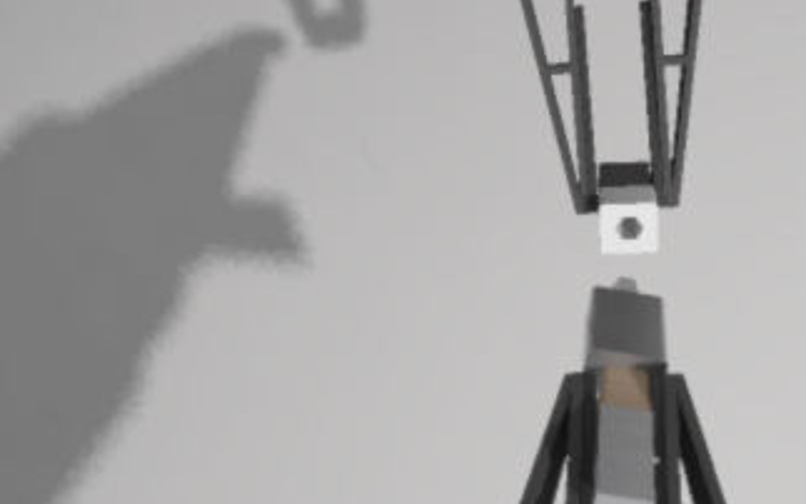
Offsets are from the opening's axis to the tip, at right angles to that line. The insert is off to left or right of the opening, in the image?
Left
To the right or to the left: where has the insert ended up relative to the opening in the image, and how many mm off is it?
To the left, 2 mm
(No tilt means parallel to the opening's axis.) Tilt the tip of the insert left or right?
Left
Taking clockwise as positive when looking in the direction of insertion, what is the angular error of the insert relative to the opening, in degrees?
12°
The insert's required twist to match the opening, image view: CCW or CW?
CCW
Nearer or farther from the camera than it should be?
nearer
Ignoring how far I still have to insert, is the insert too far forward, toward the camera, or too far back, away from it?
It's too far forward.
